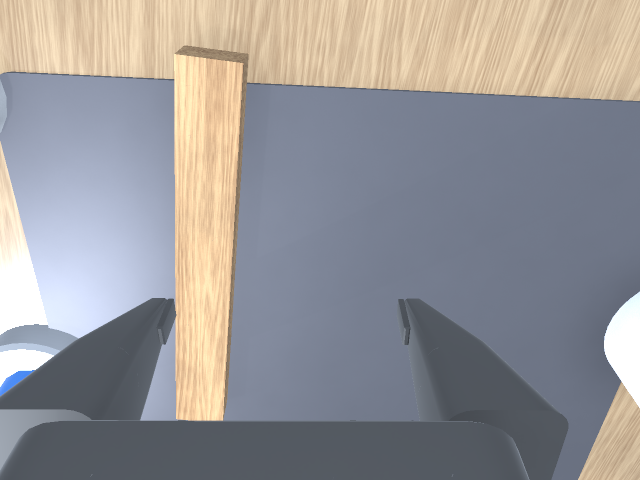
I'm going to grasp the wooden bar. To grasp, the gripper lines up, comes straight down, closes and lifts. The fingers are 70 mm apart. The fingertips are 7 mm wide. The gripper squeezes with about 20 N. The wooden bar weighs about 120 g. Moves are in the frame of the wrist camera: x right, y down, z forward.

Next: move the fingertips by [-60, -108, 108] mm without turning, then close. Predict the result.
It's held firmly, and lifts cleanly.
